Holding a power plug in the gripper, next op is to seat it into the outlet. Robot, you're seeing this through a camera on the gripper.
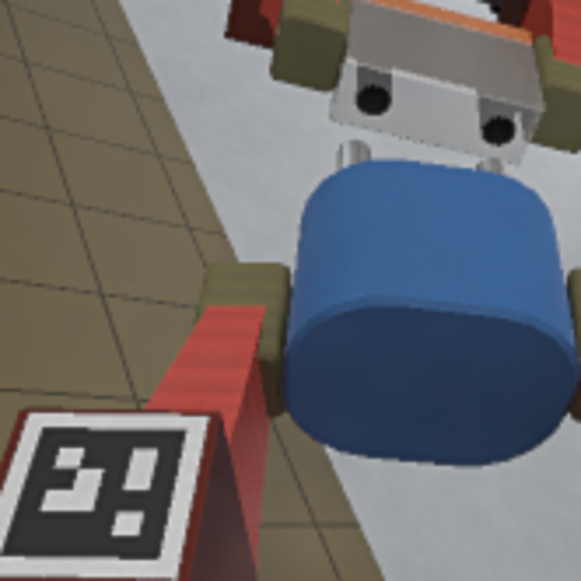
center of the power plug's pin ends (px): (423, 159)
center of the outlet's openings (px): (436, 116)
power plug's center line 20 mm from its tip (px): (425, 252)
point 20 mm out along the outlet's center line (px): (440, 199)
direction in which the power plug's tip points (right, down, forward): [-0.01, -0.68, 0.73]
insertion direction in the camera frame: [-0.01, -0.68, 0.73]
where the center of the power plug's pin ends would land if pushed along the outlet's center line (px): (422, 118)
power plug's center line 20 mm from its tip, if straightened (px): (425, 252)

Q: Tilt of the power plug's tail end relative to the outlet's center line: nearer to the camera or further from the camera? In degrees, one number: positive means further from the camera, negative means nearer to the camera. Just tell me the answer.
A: 0.0

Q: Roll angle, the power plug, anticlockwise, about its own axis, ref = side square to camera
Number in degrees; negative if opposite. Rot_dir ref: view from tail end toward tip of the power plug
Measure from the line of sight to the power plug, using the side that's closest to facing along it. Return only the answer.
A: -11.2

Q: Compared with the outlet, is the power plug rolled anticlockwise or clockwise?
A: anticlockwise

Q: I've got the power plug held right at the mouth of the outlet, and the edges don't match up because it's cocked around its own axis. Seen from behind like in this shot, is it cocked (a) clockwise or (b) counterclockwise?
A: b

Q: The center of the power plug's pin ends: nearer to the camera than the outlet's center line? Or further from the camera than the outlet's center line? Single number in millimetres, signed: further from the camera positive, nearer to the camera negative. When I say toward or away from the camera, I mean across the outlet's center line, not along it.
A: 0.2

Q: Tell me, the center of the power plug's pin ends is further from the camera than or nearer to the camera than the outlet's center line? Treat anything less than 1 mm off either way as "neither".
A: neither

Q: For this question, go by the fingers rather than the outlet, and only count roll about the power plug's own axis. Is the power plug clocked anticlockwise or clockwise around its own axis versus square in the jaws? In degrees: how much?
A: clockwise, 9.4 deg
